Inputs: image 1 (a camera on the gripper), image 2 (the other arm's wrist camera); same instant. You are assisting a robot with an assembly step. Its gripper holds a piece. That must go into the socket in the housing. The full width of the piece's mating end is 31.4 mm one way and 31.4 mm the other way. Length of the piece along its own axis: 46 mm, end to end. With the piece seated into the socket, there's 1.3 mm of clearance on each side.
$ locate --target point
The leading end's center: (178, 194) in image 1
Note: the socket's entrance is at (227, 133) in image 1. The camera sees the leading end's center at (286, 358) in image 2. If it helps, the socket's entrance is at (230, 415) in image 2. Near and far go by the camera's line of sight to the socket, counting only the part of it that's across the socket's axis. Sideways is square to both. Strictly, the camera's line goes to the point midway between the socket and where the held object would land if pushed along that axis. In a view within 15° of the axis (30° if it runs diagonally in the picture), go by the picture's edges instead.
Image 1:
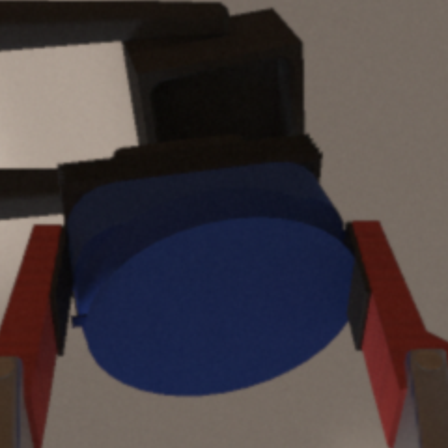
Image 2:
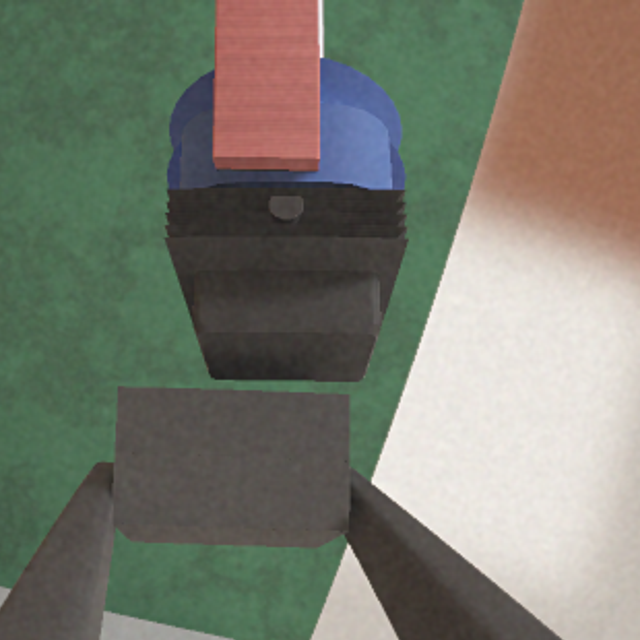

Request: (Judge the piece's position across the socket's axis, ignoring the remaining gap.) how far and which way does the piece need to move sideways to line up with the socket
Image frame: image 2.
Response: 10.4 mm left
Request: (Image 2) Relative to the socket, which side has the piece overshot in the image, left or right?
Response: Right
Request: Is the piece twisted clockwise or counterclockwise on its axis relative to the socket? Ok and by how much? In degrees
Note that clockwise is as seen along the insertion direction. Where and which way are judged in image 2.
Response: Clockwise, 6°
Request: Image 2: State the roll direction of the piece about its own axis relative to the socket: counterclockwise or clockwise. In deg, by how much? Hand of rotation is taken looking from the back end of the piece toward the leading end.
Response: Clockwise, 6°
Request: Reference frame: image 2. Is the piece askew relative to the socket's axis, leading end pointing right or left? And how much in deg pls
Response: 0°
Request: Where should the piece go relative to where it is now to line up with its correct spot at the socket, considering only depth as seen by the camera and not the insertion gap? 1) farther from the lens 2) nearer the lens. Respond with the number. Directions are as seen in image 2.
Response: 1
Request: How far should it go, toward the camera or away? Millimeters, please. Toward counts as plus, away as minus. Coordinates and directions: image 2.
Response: -14.9 mm
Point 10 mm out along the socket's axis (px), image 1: (238, 153)
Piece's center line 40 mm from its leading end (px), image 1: (219, 293)
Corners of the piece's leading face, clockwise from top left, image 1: (114, 147), (237, 133), (234, 235), (121, 251)
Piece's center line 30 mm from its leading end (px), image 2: (286, 211)
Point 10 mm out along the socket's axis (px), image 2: (231, 367)
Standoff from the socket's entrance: 7.4 mm
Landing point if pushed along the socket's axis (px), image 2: (286, 398)
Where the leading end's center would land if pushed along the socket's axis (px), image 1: (171, 178)
